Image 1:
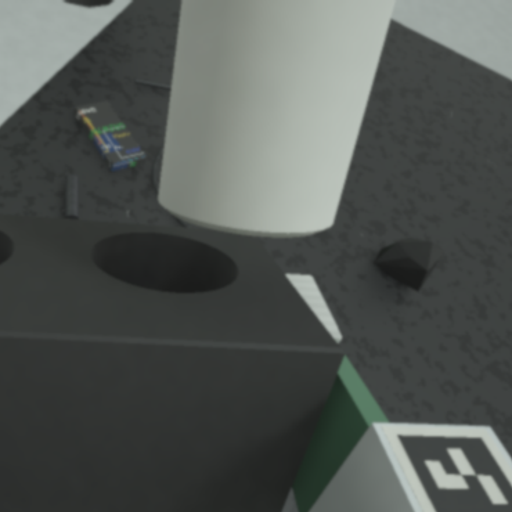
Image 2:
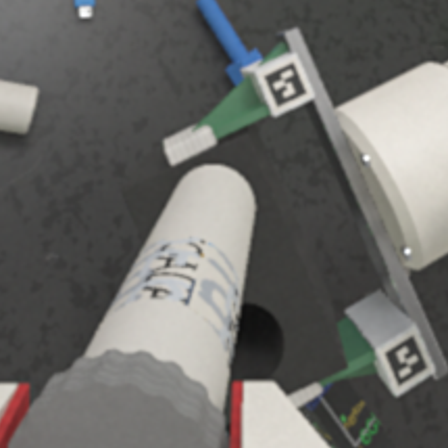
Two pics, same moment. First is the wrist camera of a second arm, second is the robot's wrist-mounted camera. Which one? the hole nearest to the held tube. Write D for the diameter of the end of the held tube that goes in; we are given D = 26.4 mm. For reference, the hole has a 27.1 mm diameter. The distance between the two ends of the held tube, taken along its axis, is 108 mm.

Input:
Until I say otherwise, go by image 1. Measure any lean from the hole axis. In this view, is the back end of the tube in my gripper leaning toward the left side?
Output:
Yes

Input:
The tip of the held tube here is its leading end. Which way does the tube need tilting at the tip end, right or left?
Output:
Left

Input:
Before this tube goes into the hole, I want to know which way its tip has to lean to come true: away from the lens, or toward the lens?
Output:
Away from the lens

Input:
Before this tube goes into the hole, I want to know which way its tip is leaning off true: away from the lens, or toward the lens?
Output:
Toward the lens

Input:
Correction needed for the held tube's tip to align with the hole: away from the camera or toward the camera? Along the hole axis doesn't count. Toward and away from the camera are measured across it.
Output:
away

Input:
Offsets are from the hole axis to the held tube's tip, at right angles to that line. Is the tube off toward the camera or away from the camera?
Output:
toward the camera

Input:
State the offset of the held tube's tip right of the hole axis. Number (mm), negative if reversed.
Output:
11

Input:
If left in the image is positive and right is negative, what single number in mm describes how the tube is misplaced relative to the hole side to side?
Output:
-11 mm
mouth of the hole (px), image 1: [164, 259]
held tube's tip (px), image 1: [242, 214]
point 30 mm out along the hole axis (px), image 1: [194, 74]
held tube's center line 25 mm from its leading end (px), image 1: [280, 23]
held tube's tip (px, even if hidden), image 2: [214, 205]
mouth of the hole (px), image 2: [196, 230]
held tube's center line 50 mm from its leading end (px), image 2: [186, 286]
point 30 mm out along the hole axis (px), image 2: [186, 269]
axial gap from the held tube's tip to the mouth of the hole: 13 mm
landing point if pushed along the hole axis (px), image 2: [216, 192]
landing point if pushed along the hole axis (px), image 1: [224, 289]
